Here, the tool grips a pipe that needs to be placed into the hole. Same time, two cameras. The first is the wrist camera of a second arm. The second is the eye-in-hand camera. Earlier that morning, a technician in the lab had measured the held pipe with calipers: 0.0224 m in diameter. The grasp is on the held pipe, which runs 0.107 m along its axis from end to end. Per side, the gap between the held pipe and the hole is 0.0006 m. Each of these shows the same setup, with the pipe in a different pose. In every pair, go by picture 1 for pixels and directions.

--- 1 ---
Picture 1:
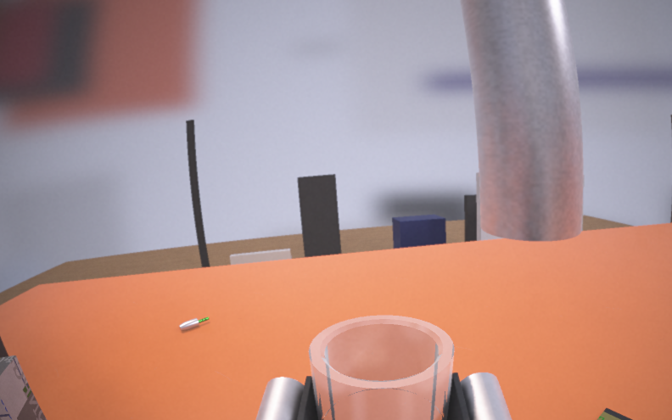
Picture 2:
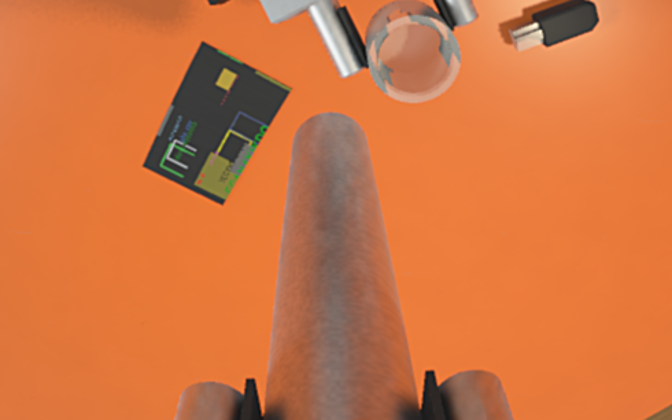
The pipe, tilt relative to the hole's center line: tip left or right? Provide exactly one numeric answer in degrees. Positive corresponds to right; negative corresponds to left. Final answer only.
3

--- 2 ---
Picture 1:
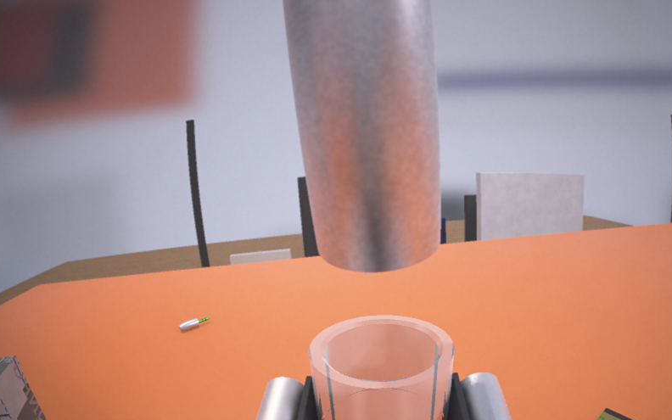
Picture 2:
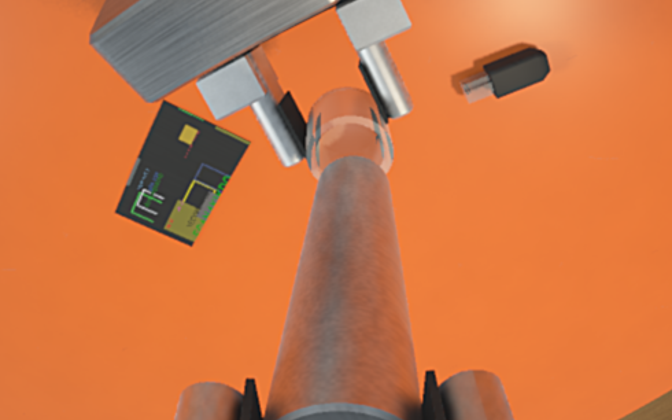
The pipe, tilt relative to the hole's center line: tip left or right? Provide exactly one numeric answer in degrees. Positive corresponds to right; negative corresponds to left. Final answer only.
3

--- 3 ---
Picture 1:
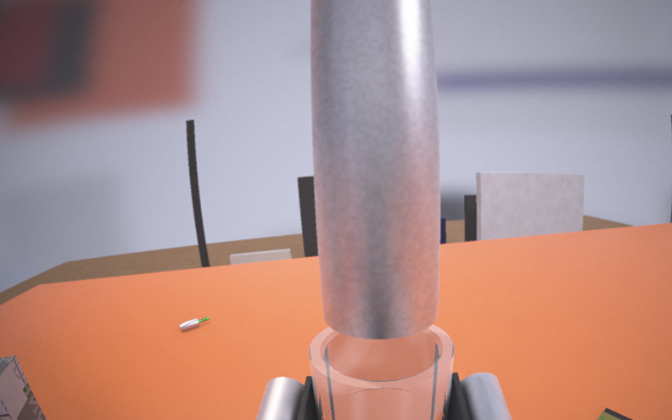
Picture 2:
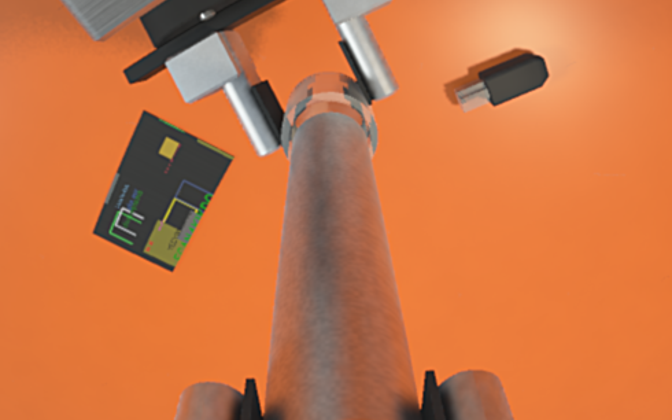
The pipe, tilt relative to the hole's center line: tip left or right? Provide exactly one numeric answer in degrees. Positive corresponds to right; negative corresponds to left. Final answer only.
0

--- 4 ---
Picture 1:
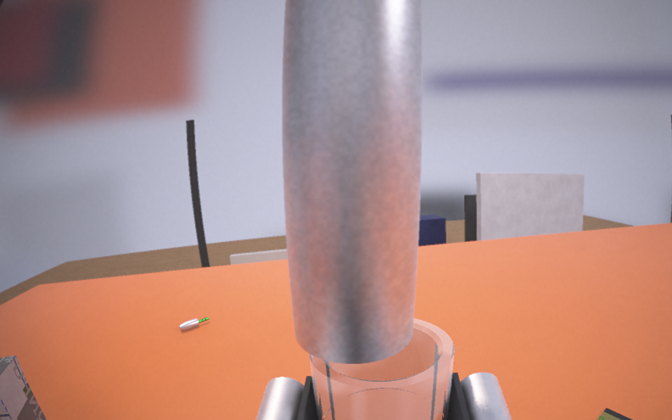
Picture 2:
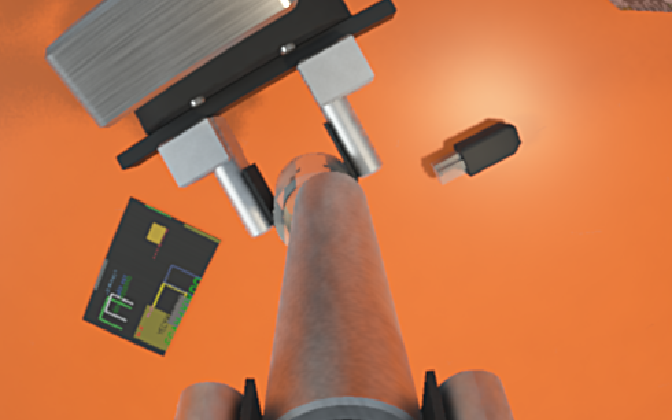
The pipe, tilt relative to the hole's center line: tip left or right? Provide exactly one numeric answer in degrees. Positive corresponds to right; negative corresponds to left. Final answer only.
-2
